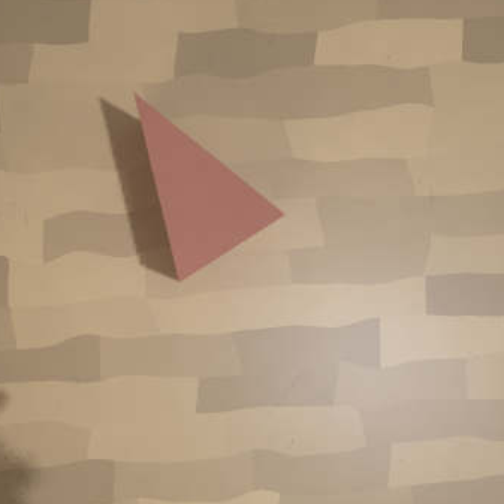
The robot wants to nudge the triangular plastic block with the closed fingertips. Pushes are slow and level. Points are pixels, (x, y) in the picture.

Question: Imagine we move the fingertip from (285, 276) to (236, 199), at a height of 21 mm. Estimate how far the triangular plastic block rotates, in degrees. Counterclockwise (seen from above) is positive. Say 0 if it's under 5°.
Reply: 15
